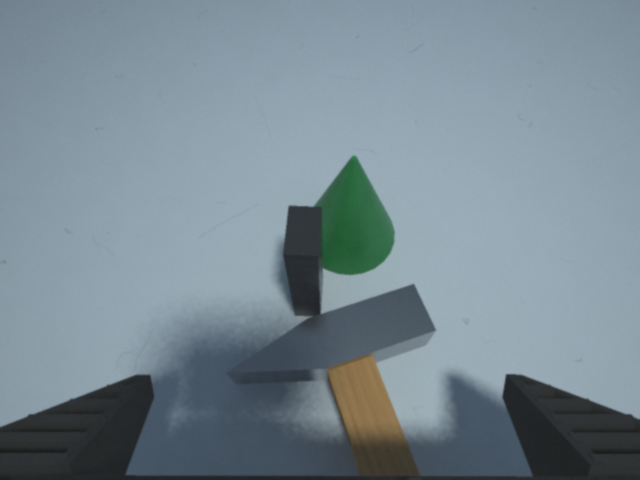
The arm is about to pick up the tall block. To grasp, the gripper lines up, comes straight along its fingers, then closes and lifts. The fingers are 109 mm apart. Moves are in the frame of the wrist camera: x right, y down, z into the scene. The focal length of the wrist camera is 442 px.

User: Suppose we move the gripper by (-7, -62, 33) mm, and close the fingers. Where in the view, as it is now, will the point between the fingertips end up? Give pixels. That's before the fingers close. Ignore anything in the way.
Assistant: (307, 197)

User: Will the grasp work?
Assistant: Yes.

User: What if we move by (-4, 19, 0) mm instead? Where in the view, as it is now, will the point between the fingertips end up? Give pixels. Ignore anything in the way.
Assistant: (312, 447)

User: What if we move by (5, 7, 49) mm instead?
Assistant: (336, 362)

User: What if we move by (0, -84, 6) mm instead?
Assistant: (326, 120)

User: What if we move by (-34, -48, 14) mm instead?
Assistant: (226, 231)

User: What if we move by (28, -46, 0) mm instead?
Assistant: (417, 239)

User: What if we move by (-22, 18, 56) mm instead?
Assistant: (275, 384)
